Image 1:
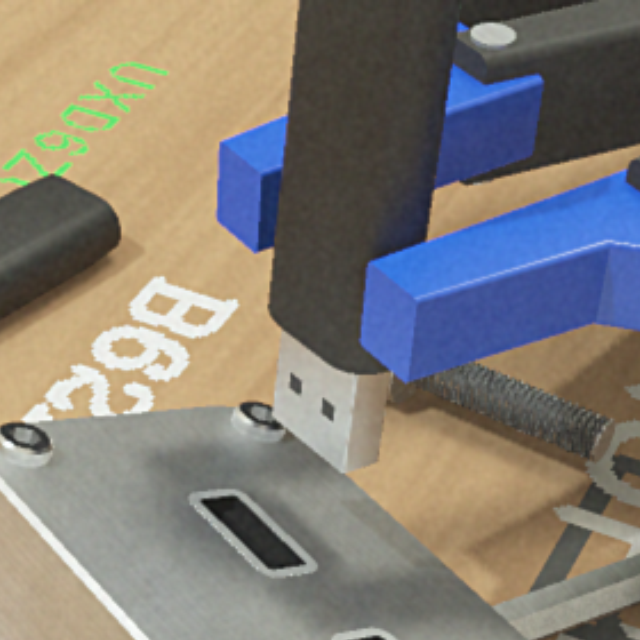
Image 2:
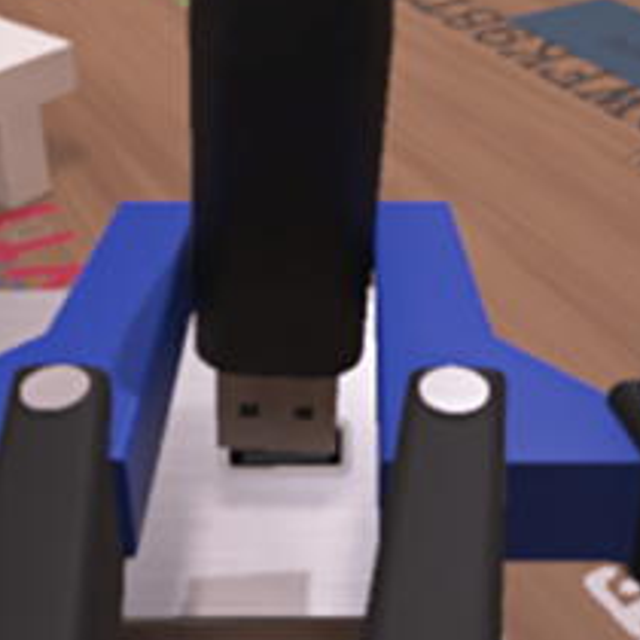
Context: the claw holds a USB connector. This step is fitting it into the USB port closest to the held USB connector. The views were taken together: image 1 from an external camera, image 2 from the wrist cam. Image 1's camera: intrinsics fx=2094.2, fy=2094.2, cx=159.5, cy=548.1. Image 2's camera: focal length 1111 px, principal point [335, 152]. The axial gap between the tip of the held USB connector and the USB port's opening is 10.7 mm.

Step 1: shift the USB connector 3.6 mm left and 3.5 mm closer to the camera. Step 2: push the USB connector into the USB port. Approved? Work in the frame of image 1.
No. Swing the USB connector's tail end 11° right and 7° farther from the camera, pivoting on its tip. Then make that move, and guide it straight in.
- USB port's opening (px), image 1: [252, 532]
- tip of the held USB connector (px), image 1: [324, 440]
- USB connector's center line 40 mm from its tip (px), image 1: [371, 60]
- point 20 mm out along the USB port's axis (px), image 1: [314, 361]
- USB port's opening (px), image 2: [285, 446]
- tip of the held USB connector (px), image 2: [276, 435]
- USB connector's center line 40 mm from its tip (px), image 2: [288, 95]
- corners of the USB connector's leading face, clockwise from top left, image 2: [219, 416], [335, 422], [334, 455], [215, 449]
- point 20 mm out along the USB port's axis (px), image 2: [276, 342]
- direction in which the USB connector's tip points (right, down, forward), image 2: [-0.05, 0.84, 0.54]
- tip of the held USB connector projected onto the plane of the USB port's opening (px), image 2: [281, 486]
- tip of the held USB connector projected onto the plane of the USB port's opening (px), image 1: [291, 528]
